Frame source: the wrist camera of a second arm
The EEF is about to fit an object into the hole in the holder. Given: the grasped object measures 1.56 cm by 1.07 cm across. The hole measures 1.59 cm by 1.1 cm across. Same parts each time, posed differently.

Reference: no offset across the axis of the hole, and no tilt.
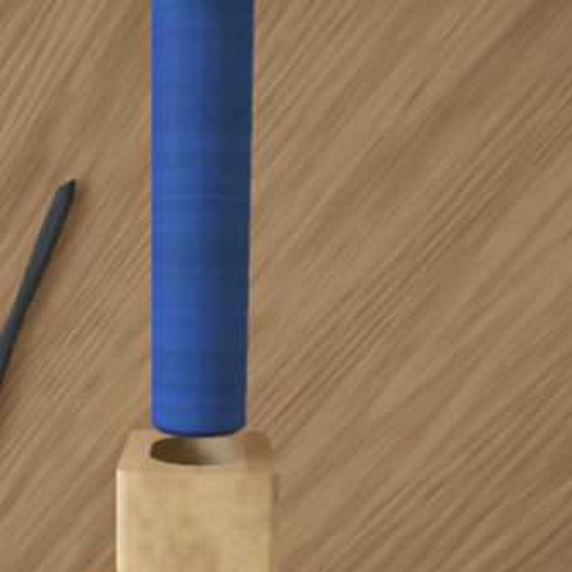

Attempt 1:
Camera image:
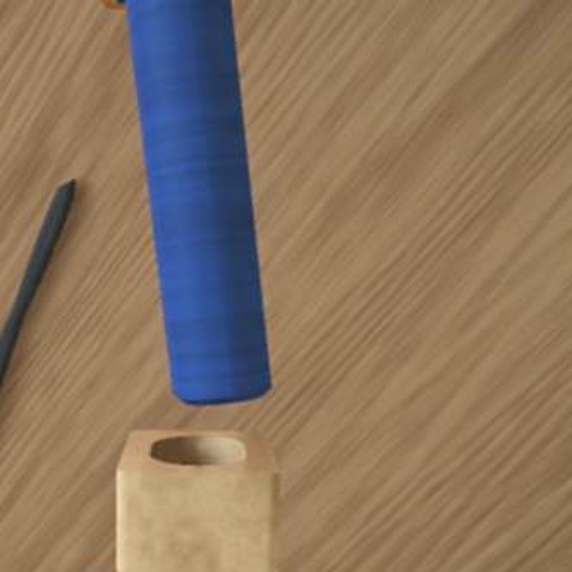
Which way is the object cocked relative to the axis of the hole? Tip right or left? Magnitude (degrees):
7.2° right
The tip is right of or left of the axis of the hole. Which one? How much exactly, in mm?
3 mm right

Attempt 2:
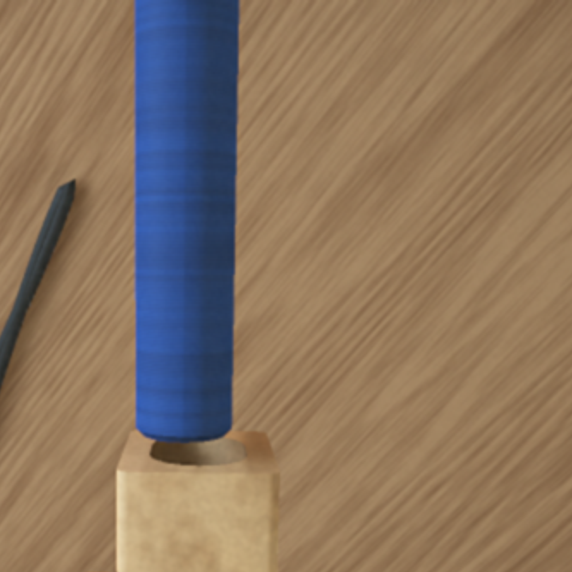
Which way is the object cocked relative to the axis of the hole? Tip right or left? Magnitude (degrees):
0.0°
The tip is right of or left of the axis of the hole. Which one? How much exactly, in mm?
2 mm left

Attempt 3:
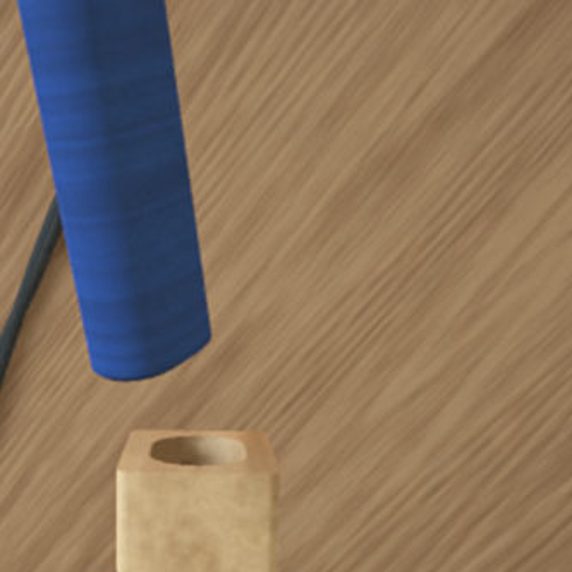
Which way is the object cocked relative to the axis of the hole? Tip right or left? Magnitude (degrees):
8.7° right
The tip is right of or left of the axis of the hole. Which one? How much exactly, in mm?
5 mm left

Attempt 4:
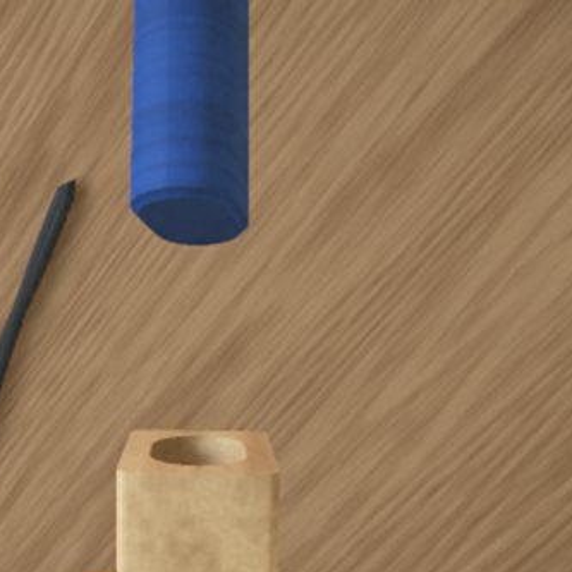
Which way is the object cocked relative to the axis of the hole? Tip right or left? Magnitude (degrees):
0.1° left
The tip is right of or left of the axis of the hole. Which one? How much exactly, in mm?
1 mm left

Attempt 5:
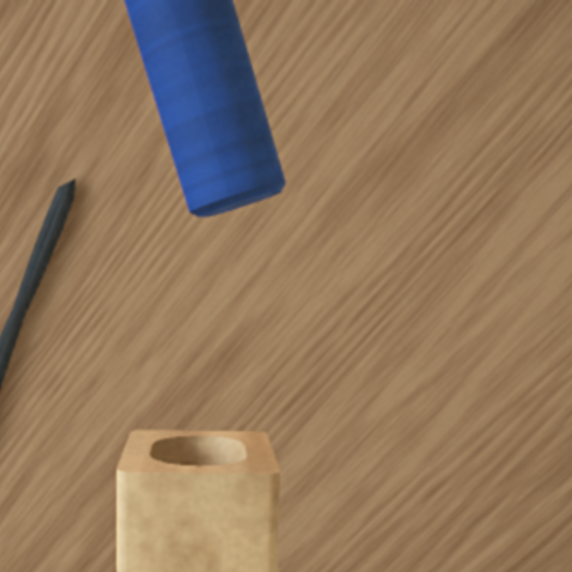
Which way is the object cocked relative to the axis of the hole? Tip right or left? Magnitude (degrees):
17.9° right
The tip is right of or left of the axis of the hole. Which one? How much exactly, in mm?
4 mm right
